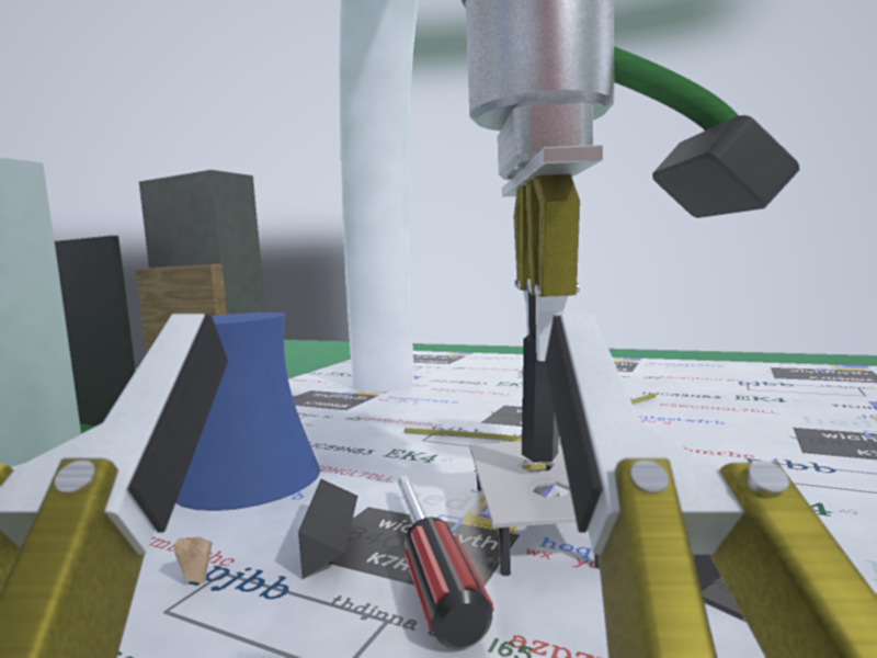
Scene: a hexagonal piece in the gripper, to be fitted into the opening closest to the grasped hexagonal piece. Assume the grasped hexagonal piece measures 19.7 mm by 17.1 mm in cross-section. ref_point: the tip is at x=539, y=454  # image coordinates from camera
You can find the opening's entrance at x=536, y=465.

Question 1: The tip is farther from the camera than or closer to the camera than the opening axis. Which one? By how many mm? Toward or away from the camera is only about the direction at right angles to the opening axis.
Closer, 10.2 mm
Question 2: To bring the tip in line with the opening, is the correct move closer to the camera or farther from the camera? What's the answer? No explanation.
Farther
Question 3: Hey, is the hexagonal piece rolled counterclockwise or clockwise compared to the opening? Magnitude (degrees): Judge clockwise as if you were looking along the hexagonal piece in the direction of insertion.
Clockwise, 1 degree
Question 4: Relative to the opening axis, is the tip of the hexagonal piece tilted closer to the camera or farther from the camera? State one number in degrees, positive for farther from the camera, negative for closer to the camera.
+7
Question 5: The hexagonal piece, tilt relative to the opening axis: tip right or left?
Left
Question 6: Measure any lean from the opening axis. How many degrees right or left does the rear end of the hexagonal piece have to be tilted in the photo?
3° left.
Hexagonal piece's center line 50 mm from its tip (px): x=542, y=365
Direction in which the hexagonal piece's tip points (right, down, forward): [0.02, 0.96, 0.26]
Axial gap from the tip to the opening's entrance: 9.6 mm
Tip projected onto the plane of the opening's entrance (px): x=540, y=472
